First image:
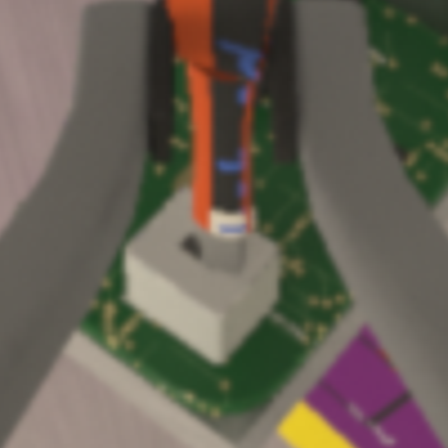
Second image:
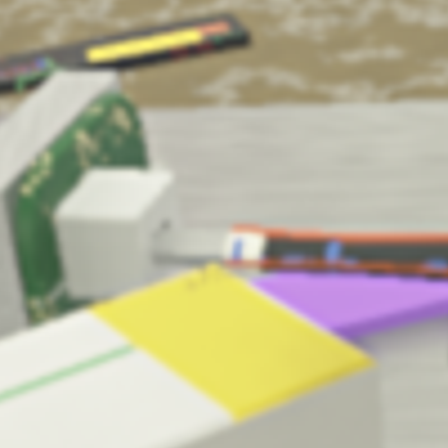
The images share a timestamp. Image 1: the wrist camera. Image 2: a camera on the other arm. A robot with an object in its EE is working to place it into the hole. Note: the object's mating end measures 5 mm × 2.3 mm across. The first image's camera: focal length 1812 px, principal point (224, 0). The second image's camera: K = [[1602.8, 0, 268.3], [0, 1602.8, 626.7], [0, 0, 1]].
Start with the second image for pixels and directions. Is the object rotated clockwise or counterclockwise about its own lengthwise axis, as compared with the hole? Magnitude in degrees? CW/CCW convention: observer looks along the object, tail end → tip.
Hard to tell from this view: probably between 5 degrees clockwise and 24 degrees counterclockwise. A closer look or another angle would help.
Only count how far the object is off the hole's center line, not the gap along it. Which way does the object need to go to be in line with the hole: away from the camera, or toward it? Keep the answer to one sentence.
It needs to go away from the camera.
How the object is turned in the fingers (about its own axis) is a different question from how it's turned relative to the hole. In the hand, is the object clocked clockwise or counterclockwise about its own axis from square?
Clockwise
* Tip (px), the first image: (223, 263)
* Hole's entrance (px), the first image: (202, 249)
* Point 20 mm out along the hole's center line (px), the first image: (200, 160)
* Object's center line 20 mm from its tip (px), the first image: (223, 174)
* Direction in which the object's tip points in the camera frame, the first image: [0.00, 0.62, 0.79]
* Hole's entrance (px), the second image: (163, 236)
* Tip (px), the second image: (156, 247)
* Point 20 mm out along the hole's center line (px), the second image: (303, 241)
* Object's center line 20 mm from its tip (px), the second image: (298, 252)
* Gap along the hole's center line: 0.2 mm
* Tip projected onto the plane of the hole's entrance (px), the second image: (155, 247)
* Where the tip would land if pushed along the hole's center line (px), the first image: (223, 263)
